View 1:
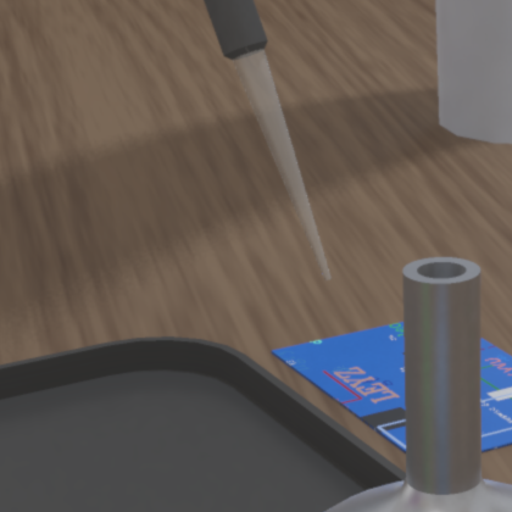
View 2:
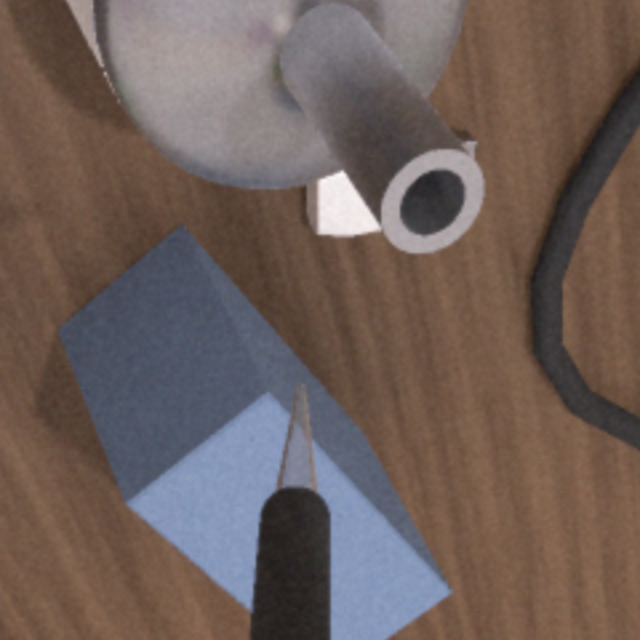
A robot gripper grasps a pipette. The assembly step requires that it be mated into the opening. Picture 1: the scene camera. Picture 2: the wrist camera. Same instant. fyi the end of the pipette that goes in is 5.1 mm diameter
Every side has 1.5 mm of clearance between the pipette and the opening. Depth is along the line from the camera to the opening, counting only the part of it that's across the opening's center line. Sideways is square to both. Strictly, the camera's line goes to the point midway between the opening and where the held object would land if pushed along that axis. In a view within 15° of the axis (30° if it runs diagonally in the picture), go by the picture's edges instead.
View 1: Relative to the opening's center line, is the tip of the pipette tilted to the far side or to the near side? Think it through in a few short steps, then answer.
If it were straight, the pipette would be seen about 70° from end-on
It's seen about 89° from end-on
Its tail end leans 89 - 70 = 19° to the far side, so its tip points to the near side
Answer: Near side
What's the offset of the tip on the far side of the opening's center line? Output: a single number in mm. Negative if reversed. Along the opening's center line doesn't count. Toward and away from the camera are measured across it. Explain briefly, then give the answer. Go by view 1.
View 1: tip at x=328, y=279, opening at x=441, y=270
View 2: tip at x=301, y=386, opening at x=432, y=202
Let g be the gap along the axis, d the offset away from view 1's camera, and s the offset to the right in view 1
s ≈ -18.1 mm
In view 1 it looks -1.3 mm out along the axis: 0.94 g + 0.34 d + 0.01 s = -1.3
In view 2 it looks 6.7 mm out along the axis: 0.62 g - 0.65 d + 0.44 s = 6.7
Solving: g = 5.2 mm, d = -17.6 mm
Answer: -17.6
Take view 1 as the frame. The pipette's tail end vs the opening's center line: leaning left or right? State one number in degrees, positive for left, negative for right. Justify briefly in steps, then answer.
Tip at x=328, y=279
30 mm back along its center line: x=263, y=96
If it were straight, that would be at x=322, y=92
The difference has a component of 62.5 px left
At about 6.62 px/mm, that's 62.5 / 6.62 = 9.4 mm
Its tail end leans asin(9.4 / 30) = 18° that way, so its tip points right
Answer: 18
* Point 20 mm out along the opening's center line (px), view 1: x=440, y=153
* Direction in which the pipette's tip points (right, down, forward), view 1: [0.33, 0.94, 0.04]
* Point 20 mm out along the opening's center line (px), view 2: x=500, y=297
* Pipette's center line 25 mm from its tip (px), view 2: x=297, y=468
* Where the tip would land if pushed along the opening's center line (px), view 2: x=287, y=362
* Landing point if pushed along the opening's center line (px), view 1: x=329, y=310
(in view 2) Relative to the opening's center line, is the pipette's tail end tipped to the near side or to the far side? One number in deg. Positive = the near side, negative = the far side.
24
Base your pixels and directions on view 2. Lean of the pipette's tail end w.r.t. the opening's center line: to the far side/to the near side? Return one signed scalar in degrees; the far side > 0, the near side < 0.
-24
